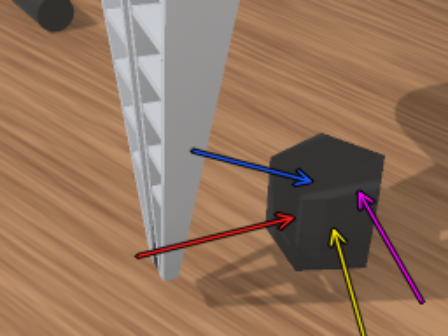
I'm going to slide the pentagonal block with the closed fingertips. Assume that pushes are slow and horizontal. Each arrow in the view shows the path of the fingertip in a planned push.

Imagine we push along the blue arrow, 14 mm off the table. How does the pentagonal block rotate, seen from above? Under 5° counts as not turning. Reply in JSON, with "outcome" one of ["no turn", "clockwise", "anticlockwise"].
{"outcome": "clockwise"}

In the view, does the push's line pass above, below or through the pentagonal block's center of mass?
Above it
